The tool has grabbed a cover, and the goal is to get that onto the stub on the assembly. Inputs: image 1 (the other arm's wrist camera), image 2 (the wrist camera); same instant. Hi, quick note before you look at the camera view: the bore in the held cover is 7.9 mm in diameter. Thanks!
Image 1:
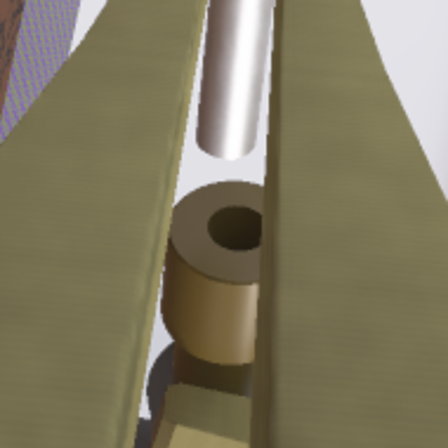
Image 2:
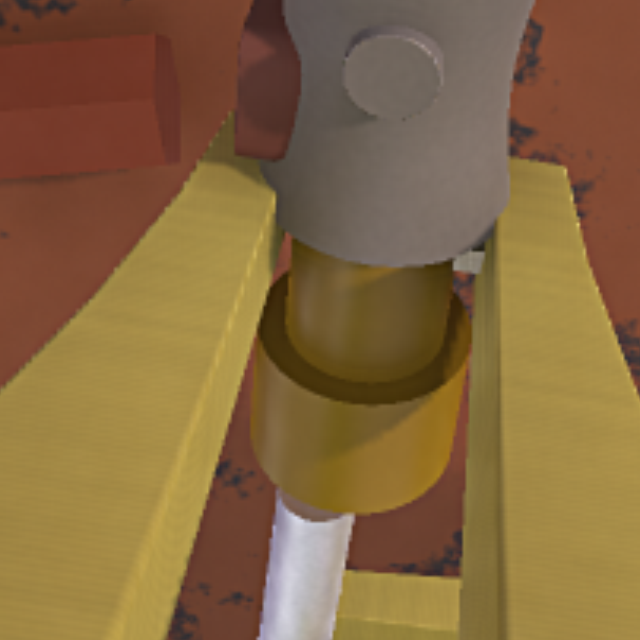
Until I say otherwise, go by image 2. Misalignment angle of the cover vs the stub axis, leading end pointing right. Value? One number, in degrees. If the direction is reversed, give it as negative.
2

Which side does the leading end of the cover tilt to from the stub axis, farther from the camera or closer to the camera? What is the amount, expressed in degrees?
0°

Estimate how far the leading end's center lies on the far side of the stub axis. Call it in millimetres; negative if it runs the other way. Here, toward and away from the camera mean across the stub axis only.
-2.8

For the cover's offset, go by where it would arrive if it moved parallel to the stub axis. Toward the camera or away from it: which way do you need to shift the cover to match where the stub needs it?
Away
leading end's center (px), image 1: (238, 227)
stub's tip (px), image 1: (225, 139)
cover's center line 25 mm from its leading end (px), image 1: (221, 369)
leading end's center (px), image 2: (351, 432)
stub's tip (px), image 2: (318, 488)
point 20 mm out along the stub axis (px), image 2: (341, 338)
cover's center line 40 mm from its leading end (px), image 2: (399, 56)
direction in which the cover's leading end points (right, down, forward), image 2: [-0.12, 0.82, 0.55]
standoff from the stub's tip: 11.6 mm
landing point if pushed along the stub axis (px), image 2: (337, 516)
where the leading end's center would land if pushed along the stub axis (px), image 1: (247, 153)

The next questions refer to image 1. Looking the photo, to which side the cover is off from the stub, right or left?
Right
